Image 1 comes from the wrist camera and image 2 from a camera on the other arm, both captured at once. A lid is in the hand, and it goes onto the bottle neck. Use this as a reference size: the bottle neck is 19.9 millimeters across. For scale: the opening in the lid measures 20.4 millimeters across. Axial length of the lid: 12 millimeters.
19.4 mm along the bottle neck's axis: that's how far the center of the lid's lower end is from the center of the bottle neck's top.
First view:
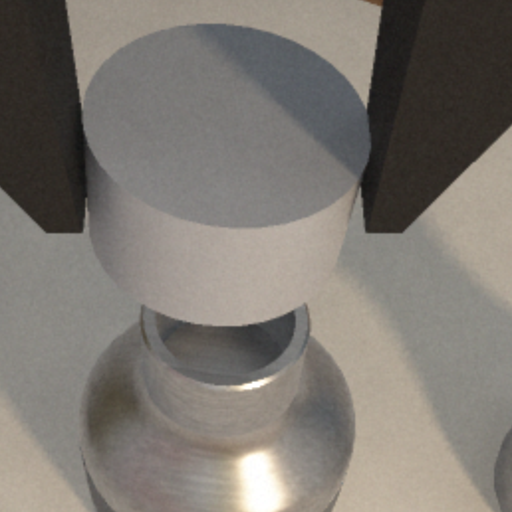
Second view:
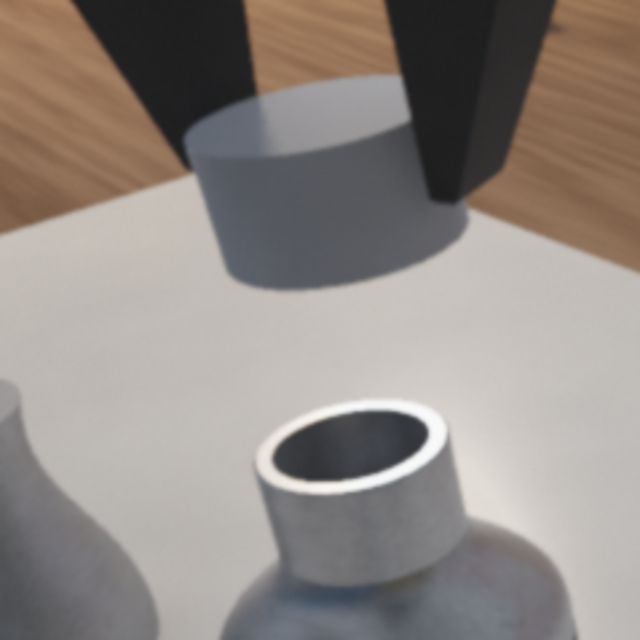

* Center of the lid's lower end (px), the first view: (215, 226)
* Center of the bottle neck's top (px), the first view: (225, 317)
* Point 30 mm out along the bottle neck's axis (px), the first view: (242, 97)
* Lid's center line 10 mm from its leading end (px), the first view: (226, 141)
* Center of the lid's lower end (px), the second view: (349, 243)
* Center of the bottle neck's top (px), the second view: (351, 444)
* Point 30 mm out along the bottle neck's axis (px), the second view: (277, 148)
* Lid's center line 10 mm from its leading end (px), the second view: (320, 139)
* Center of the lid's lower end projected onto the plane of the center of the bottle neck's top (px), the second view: (391, 425)
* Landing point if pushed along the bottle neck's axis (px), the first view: (209, 349)
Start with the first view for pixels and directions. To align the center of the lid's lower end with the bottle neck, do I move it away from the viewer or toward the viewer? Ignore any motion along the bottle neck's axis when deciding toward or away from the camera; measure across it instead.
Away
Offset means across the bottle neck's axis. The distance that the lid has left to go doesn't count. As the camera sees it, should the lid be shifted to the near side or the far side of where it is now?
the far side
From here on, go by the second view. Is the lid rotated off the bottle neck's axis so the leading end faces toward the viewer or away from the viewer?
Toward
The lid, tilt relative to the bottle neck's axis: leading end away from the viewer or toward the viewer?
Toward
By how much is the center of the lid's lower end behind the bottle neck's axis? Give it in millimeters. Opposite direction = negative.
2.5
